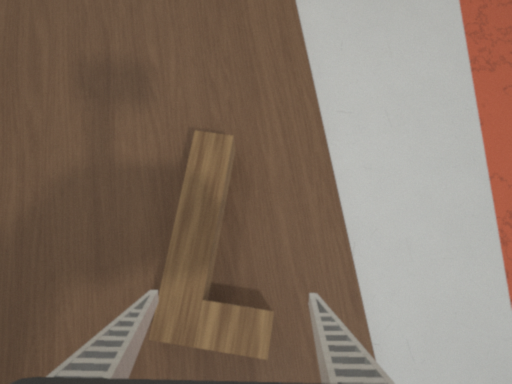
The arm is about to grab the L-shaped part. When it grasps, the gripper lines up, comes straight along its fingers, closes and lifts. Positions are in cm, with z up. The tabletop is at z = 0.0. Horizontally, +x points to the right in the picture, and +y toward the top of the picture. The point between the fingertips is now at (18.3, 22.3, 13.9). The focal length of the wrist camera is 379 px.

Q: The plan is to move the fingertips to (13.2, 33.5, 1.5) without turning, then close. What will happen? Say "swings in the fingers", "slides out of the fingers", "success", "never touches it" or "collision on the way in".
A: collision on the way in
